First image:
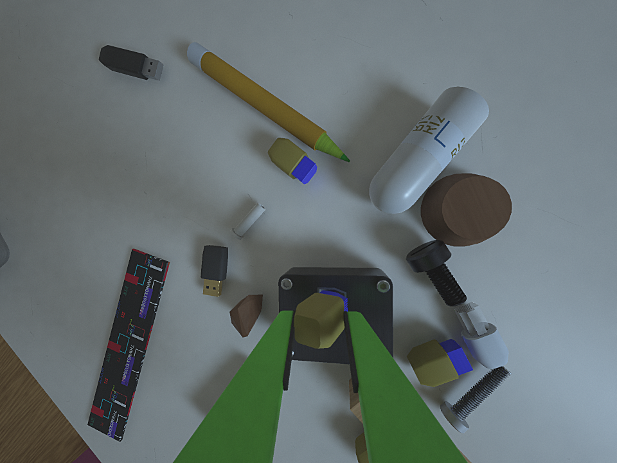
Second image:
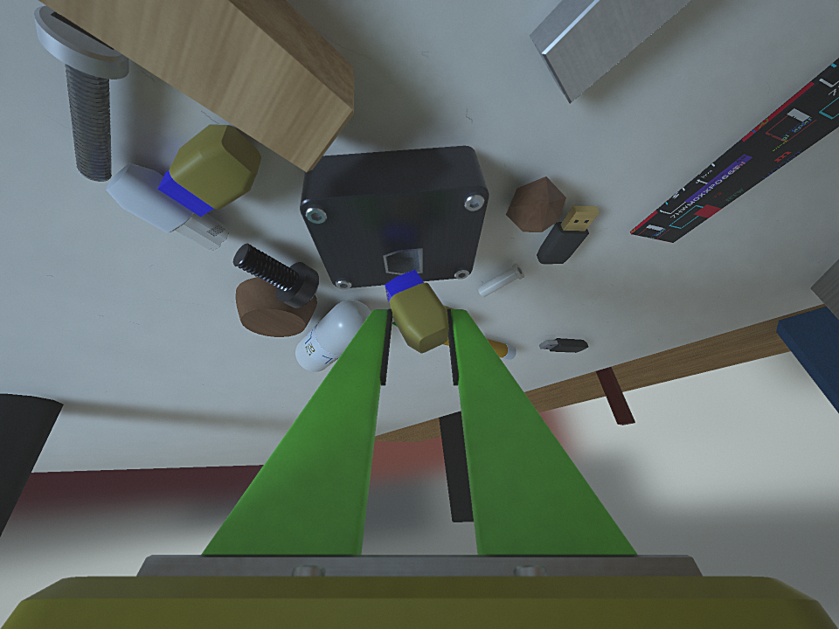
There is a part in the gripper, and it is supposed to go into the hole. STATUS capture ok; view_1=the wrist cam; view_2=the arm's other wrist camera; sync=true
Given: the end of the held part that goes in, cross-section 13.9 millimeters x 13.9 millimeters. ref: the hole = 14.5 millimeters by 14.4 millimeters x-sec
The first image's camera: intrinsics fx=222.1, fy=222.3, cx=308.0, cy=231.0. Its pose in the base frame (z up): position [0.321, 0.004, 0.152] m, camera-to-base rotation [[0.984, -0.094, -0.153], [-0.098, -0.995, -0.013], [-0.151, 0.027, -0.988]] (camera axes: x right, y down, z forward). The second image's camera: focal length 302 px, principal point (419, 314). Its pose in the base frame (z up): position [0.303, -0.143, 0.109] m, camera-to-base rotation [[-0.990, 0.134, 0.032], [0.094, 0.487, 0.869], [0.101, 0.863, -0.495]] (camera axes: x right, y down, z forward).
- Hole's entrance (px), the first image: (332, 301)
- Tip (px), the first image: (335, 304)
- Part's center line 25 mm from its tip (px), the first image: (312, 326)
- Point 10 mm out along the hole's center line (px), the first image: (331, 308)
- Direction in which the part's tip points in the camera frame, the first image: [0.50, -0.08, 0.86]
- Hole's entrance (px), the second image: (403, 262)
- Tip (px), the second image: (400, 285)
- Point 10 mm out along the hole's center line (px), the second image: (405, 281)
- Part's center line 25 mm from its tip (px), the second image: (428, 330)
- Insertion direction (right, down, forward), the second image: [-0.10, -0.86, 0.49]
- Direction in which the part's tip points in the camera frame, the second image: [-0.45, -0.74, 0.49]
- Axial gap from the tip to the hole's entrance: 10.5 mm
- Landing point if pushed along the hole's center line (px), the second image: (399, 266)
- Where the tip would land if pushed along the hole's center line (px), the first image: (335, 298)

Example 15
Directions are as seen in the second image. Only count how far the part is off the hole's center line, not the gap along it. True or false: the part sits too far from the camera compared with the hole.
True

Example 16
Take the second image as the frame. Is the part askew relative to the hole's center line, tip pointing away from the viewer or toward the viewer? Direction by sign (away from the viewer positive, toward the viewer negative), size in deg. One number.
3.5

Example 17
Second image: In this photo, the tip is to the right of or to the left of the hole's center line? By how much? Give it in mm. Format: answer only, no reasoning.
Left, 2.2 mm

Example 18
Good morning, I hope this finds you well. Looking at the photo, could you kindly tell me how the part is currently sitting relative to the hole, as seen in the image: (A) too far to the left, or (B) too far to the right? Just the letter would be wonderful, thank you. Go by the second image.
A

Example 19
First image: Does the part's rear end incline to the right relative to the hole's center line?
No

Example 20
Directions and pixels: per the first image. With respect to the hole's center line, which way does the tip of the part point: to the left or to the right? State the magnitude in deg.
Right, 20.6 deg
